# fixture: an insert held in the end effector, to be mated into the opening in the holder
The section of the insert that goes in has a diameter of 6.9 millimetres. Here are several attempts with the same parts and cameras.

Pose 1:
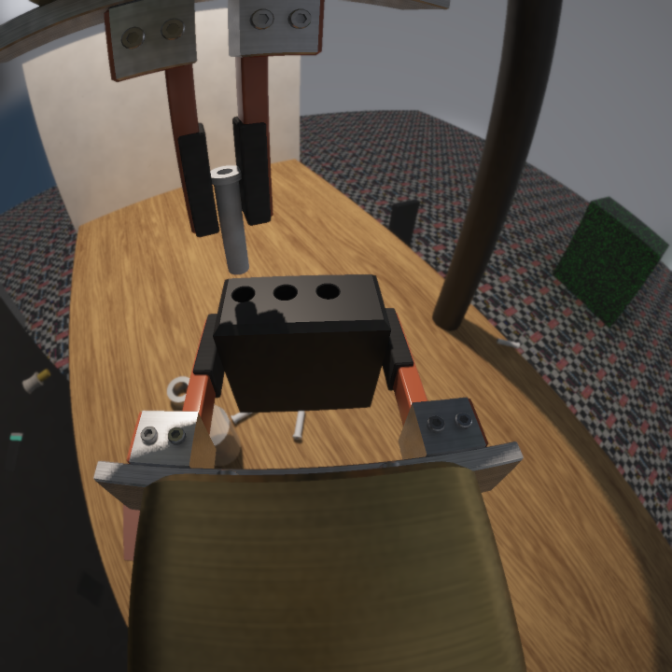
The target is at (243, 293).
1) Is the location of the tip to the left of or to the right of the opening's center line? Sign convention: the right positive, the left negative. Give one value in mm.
0
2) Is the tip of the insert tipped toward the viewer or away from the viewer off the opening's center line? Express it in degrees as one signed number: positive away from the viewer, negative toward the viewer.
0
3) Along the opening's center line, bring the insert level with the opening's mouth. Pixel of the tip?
(243, 293)

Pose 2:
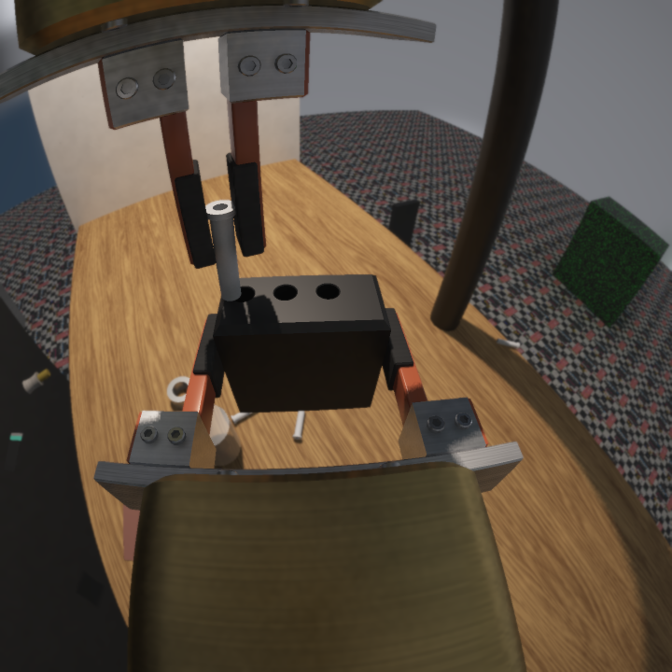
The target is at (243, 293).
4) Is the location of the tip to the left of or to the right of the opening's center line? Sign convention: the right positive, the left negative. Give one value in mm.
-4
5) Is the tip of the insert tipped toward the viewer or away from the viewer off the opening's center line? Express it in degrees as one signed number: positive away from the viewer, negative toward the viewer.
0
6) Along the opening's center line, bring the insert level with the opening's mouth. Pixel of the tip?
(231, 294)

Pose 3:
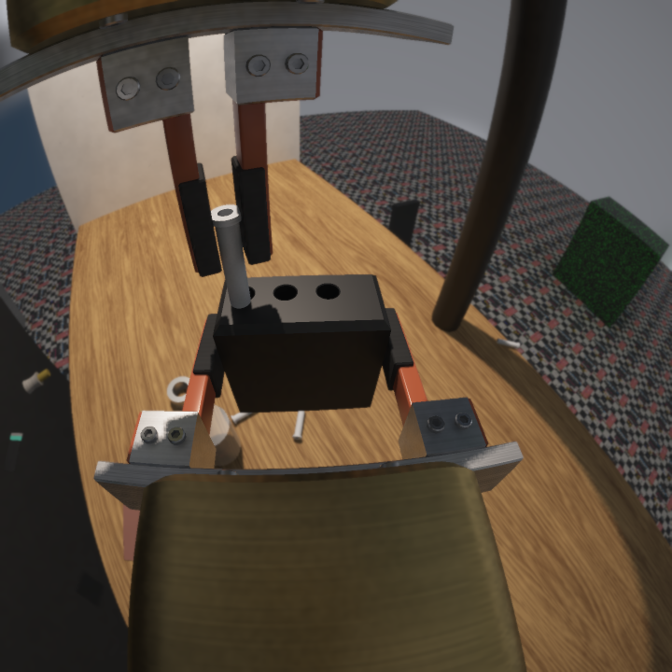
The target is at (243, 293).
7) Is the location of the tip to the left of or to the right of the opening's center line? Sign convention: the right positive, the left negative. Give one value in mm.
-1
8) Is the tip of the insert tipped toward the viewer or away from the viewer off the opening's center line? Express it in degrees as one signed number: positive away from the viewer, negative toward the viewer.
0
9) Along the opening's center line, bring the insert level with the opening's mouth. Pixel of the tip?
(240, 302)

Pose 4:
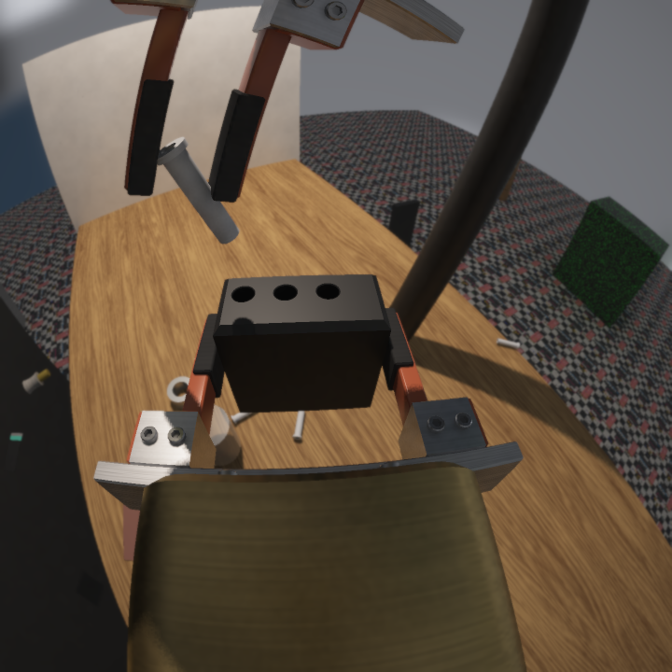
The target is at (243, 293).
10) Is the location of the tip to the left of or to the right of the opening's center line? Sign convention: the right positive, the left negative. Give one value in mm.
-1
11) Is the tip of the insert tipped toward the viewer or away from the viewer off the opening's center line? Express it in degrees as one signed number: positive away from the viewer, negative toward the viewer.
+3
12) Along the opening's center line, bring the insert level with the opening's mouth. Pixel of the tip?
(239, 293)

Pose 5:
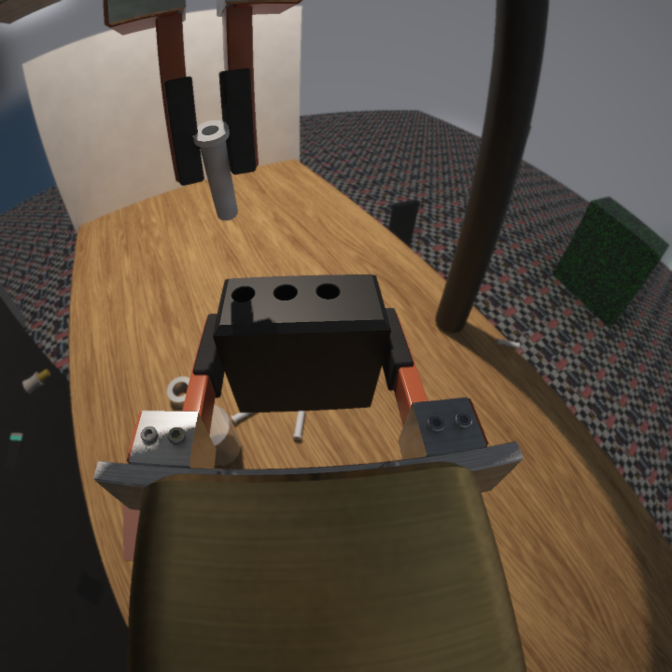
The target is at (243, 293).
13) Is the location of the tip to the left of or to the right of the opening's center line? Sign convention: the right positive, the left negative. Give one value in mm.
-1
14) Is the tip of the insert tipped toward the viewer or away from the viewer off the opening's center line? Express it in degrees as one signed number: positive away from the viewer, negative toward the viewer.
+21
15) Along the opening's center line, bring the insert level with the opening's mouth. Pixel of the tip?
(237, 273)

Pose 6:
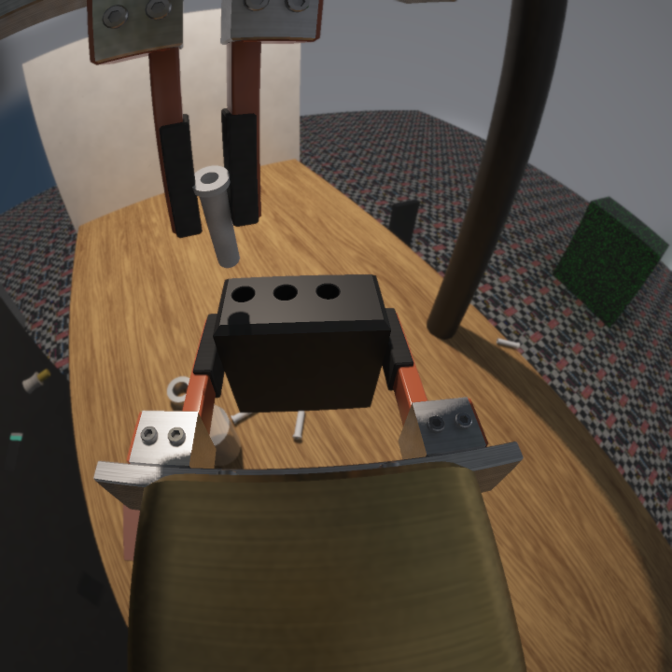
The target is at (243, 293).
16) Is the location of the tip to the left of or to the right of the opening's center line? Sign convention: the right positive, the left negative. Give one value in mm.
-3
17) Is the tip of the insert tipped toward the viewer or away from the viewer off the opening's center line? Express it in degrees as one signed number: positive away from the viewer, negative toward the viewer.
+18
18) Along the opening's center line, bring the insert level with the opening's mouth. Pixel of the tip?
(236, 296)

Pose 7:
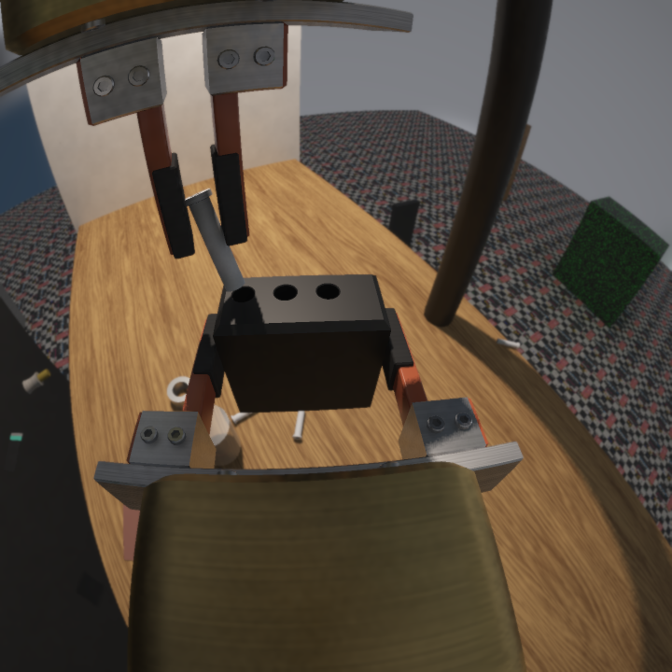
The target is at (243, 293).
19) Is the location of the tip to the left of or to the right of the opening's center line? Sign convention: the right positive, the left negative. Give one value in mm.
-2
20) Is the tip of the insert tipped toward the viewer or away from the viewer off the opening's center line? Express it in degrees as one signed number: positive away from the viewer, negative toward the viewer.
-19
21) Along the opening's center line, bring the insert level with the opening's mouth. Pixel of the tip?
(237, 295)

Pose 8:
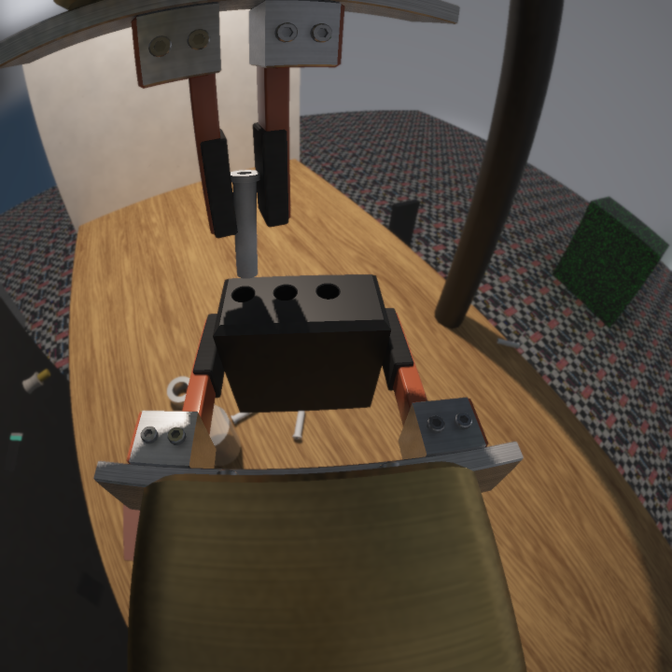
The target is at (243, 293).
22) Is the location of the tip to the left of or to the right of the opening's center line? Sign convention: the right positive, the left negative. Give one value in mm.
+2
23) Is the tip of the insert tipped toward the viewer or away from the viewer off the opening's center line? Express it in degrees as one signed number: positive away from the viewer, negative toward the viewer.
-10
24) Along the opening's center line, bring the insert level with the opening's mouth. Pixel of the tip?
(250, 292)
